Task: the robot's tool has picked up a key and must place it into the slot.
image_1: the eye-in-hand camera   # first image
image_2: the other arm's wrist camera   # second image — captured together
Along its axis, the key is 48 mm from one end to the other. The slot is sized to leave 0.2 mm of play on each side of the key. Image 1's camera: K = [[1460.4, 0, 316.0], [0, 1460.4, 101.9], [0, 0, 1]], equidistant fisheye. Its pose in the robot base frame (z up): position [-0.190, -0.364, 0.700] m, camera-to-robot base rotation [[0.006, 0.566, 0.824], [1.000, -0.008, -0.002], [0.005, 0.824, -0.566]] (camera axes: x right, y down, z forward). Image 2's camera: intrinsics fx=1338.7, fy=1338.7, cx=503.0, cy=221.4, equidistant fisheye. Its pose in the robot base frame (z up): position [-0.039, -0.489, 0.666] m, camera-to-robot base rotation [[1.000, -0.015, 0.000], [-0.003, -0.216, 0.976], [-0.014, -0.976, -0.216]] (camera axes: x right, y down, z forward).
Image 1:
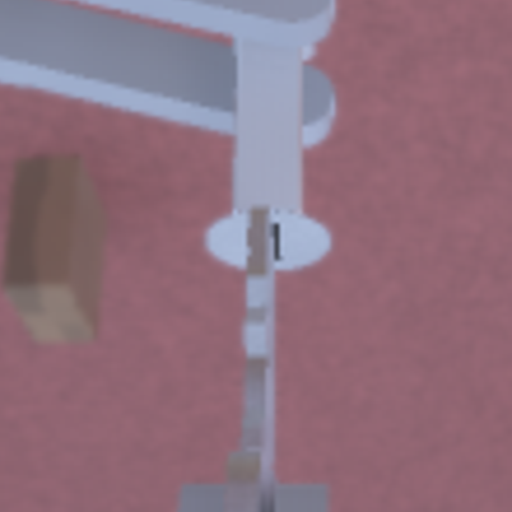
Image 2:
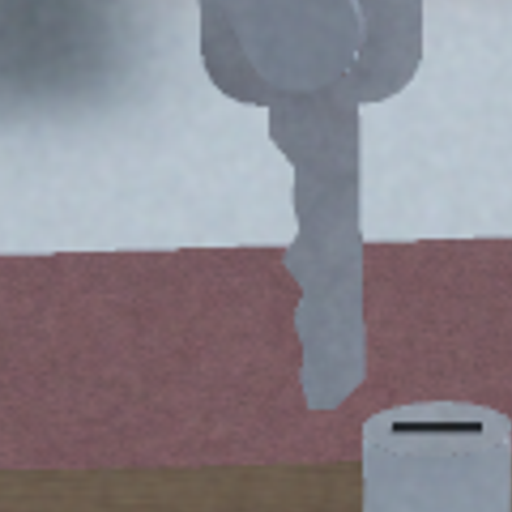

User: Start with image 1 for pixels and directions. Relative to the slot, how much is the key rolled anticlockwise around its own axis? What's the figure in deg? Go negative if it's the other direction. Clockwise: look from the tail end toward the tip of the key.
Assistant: 5
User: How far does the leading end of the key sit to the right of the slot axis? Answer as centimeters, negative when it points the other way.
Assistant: -0.09
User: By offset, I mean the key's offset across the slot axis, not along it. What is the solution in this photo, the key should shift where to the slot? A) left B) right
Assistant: B
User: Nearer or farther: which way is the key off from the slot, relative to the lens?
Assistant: Nearer
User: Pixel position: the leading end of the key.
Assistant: [260, 213]
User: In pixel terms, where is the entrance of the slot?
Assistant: [268, 241]
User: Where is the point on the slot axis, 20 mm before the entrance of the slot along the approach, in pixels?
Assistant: [265, 404]
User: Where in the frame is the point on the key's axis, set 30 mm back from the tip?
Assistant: [257, 482]
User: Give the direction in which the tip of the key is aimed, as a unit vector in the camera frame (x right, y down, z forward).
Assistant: [-0.01, -0.83, 0.55]
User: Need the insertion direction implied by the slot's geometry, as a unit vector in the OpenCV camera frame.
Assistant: [0.00, -0.82, 0.57]
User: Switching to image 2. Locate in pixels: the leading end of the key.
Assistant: [322, 405]
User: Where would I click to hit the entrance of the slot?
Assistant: [436, 428]
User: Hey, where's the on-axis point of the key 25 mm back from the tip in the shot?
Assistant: [314, 143]
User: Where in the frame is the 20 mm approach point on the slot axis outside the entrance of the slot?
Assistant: [430, 222]
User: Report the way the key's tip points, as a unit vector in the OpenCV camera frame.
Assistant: [0.00, 0.98, 0.22]
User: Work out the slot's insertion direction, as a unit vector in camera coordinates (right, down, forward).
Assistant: [0.01, 0.98, 0.22]
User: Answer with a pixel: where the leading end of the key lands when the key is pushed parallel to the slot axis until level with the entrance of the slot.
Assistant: [323, 430]
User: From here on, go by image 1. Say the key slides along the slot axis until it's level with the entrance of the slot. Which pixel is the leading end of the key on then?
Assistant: [261, 192]
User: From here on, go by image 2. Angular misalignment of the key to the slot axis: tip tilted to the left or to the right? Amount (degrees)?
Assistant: Left, 1 deg
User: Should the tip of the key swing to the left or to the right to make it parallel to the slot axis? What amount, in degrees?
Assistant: Right, 1 deg
